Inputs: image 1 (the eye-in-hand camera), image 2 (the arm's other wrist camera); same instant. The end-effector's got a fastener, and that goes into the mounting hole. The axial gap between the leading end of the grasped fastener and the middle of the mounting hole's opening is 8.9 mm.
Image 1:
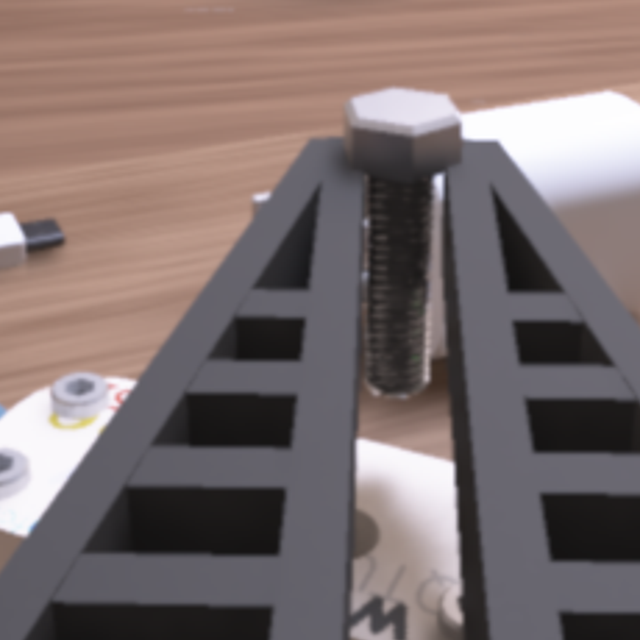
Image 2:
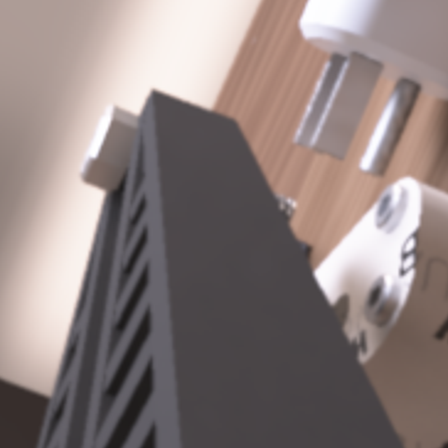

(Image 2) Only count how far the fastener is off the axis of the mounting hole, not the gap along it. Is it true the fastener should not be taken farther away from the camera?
Yes
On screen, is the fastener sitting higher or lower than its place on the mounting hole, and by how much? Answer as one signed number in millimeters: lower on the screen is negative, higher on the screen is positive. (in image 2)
+9.4 mm
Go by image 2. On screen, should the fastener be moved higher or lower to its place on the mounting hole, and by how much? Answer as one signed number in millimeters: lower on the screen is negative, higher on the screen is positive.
-9.4 mm
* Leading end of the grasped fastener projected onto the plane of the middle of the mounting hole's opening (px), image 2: (347, 246)
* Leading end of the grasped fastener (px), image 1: (395, 382)
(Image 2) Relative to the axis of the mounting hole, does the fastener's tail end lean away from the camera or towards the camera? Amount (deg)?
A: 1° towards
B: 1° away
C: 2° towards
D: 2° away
D
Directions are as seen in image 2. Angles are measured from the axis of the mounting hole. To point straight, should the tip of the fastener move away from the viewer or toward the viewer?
away
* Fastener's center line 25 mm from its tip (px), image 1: (402, 127)
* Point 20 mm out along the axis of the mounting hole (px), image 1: (342, 336)
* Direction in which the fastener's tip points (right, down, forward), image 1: [-0.01, 0.92, 0.39]
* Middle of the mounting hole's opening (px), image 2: (335, 321)
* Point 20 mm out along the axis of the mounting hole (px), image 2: (189, 262)
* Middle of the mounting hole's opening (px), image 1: (337, 532)
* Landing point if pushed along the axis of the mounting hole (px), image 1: (392, 462)
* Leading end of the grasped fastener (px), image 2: (286, 221)
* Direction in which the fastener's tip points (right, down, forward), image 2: [0.92, 0.38, 0.12]
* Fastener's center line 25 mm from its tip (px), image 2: (107, 147)
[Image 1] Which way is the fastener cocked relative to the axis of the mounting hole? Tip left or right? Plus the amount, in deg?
Right, 1°
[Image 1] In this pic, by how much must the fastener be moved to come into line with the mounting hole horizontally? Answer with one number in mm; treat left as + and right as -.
+4.8 mm
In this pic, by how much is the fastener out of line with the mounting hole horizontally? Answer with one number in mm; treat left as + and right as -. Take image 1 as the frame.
-4.8 mm
